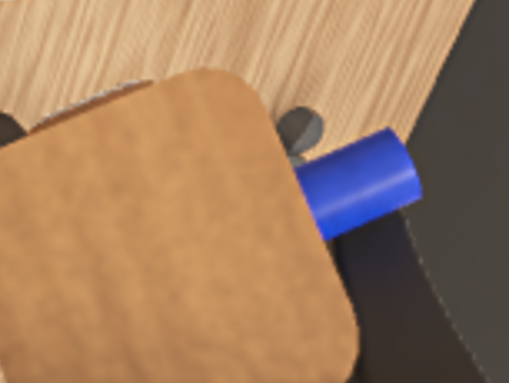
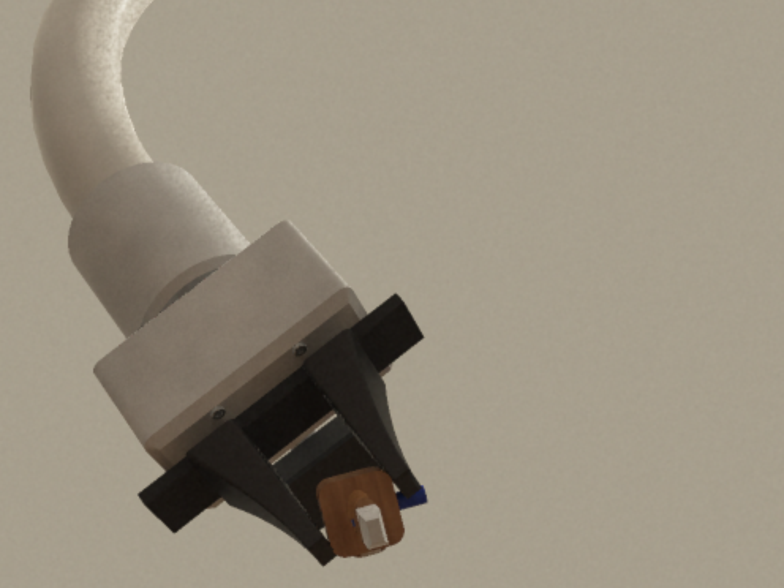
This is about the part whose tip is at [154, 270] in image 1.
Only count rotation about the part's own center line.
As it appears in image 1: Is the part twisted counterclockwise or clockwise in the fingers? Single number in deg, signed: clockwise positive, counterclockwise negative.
-23

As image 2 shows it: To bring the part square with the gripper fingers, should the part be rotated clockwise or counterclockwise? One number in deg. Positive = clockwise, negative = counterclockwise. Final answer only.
-23

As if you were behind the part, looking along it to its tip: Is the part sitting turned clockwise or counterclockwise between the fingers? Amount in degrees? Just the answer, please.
Counterclockwise, 23 deg

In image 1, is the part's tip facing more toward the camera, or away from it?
Away

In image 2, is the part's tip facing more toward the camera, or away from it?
Toward

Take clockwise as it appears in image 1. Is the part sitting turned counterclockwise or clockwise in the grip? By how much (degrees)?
Counterclockwise, 23 deg
